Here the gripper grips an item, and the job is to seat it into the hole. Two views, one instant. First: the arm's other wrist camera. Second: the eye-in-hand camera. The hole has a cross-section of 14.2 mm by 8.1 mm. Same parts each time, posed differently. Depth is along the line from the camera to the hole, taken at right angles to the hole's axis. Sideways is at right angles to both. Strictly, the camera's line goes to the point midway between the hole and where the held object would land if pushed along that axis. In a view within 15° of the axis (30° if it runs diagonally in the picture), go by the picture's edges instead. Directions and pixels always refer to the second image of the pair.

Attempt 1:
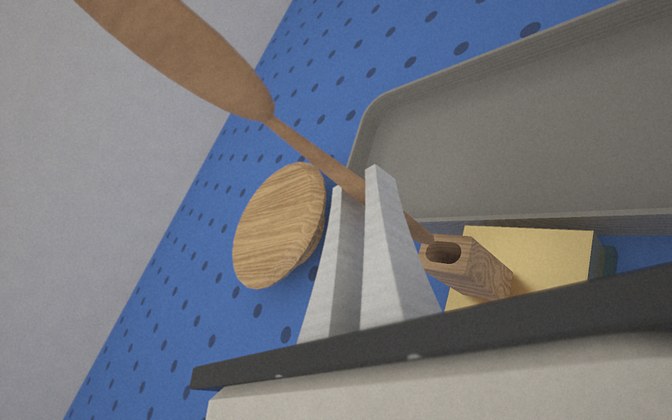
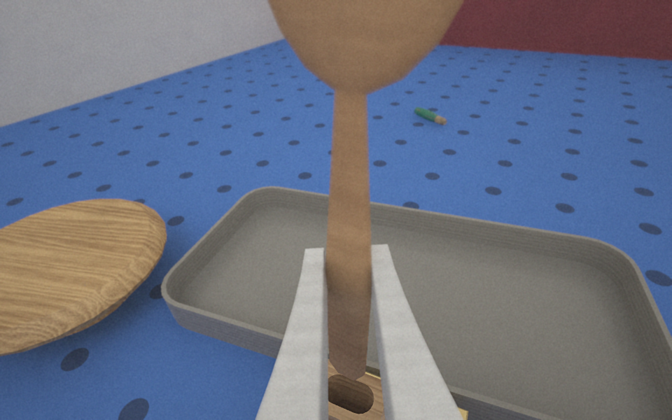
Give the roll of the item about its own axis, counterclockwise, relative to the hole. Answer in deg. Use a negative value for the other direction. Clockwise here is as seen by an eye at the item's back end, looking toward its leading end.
-5
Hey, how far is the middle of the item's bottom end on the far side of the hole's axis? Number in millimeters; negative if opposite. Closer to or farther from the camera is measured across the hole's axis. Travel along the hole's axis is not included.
-0.1
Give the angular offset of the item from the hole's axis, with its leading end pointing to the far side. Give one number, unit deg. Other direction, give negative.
0
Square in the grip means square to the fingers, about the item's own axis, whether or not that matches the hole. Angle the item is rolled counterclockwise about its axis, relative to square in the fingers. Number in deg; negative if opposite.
-29
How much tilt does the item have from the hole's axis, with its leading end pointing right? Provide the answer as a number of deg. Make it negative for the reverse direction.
-2
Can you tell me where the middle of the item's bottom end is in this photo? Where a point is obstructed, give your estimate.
(347, 372)
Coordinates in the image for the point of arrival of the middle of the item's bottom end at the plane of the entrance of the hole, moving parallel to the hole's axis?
(348, 393)

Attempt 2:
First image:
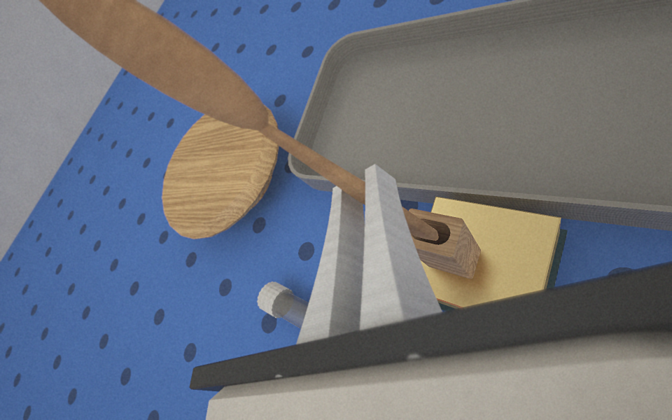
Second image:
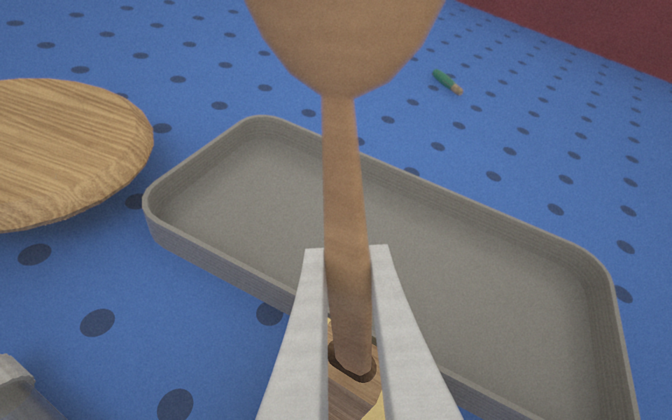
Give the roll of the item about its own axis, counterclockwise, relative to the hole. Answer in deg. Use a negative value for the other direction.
0
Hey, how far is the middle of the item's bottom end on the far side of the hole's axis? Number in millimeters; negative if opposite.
-1.9
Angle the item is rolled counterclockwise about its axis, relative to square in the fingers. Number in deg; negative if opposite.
-29
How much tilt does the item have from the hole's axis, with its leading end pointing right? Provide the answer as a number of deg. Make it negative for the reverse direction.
16
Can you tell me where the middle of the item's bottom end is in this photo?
(353, 368)
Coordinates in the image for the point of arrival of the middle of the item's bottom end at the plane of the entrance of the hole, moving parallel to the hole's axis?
(352, 369)

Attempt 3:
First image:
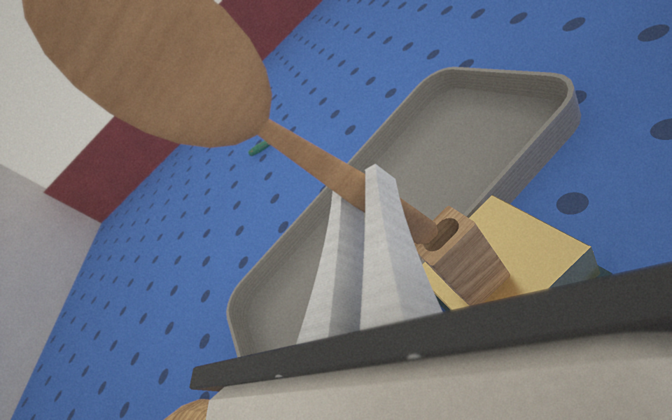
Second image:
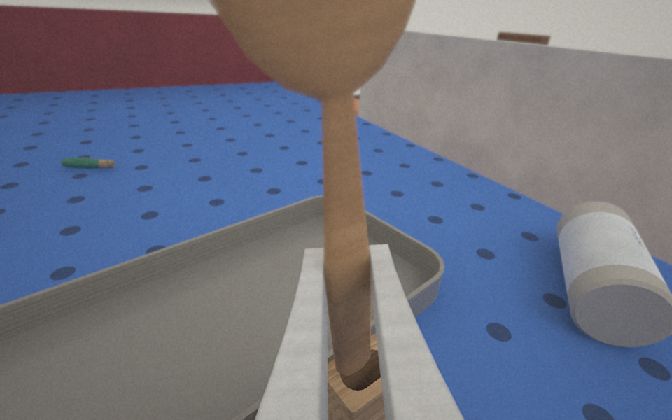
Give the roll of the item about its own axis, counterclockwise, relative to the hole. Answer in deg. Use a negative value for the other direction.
-9
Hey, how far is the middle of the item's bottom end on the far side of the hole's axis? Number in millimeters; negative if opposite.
-1.0
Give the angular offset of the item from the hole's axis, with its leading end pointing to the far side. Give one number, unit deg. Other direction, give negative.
10
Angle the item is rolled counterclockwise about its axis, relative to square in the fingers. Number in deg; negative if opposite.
27
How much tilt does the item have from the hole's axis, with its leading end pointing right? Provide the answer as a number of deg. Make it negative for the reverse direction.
5
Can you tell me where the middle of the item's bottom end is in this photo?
(353, 368)
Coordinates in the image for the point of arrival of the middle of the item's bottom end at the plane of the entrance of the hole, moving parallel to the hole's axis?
(353, 369)

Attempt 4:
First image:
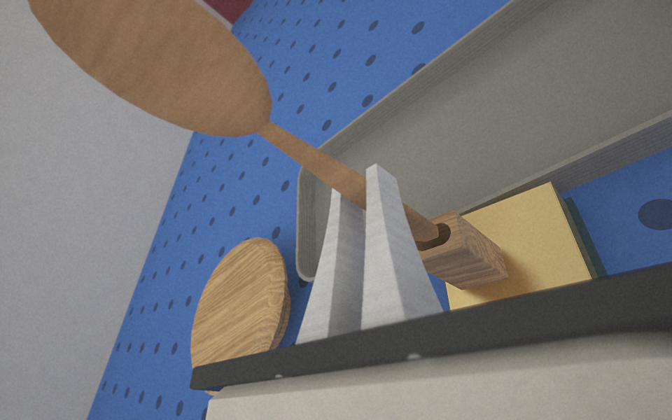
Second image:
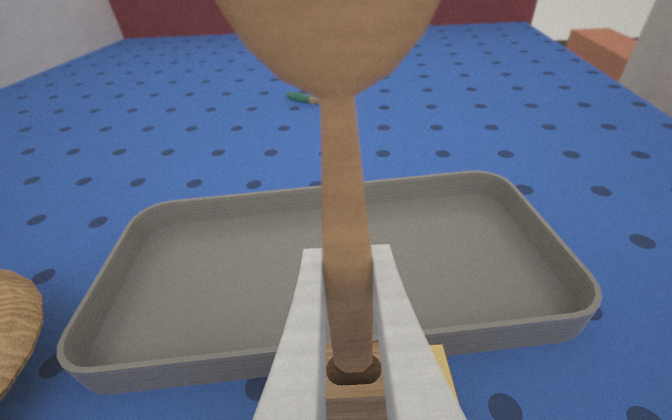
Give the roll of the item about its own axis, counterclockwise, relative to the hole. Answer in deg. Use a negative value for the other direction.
0
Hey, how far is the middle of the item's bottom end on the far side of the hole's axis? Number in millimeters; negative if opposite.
0.0
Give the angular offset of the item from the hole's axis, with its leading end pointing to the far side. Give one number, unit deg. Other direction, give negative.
0
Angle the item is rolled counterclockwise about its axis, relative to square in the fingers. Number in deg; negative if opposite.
0
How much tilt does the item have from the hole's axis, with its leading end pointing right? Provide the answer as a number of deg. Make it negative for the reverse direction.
0
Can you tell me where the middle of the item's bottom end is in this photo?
(353, 368)
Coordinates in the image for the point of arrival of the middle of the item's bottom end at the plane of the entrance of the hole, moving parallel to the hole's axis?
(353, 368)

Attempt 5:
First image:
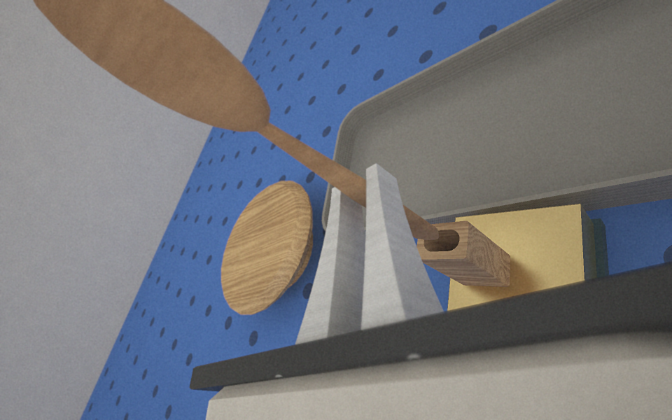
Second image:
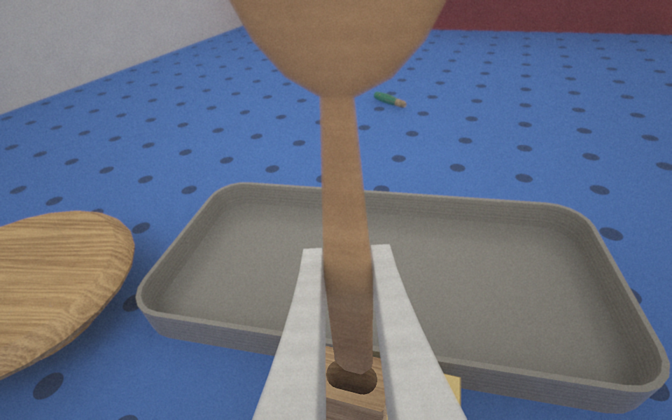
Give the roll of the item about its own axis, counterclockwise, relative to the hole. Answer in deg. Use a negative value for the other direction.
0
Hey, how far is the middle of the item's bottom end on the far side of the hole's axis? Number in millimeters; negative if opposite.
-2.0
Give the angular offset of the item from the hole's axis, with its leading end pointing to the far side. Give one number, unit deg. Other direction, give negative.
0
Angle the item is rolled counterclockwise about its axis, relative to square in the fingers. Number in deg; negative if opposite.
-17
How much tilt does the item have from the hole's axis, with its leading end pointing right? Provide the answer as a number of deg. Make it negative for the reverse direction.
0
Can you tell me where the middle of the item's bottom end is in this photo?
(353, 368)
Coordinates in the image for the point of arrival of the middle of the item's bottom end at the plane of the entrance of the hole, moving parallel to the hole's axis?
(354, 383)

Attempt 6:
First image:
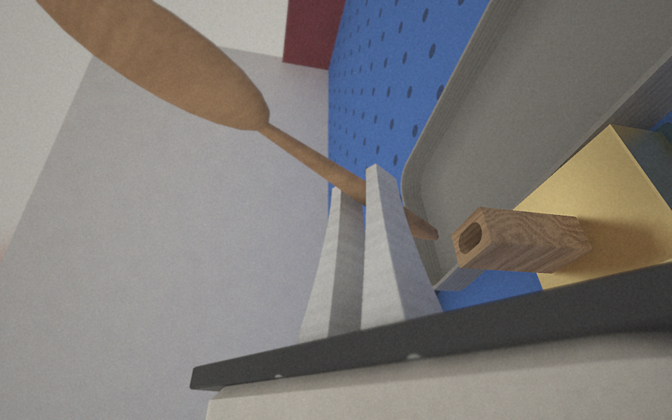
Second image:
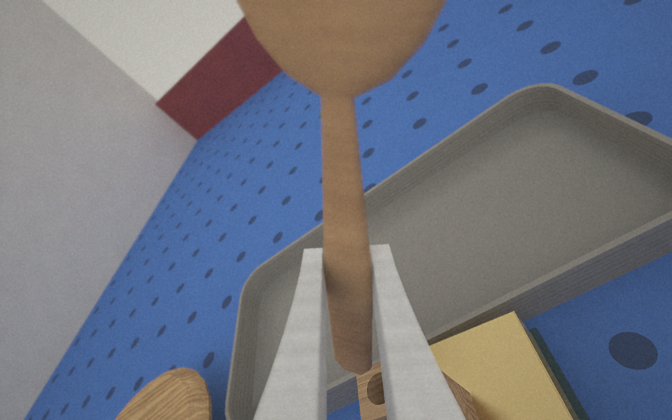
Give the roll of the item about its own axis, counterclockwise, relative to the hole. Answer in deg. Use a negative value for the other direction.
-24
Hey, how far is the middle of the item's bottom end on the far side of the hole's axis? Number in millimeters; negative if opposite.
2.2
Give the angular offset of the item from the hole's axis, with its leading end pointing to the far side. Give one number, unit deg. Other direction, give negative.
26
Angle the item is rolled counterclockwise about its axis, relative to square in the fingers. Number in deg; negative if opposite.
-22
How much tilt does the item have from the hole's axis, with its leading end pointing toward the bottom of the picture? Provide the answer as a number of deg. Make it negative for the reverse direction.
22
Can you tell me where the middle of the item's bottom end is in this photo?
(353, 368)
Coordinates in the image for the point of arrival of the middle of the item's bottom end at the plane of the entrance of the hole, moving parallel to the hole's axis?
(380, 384)
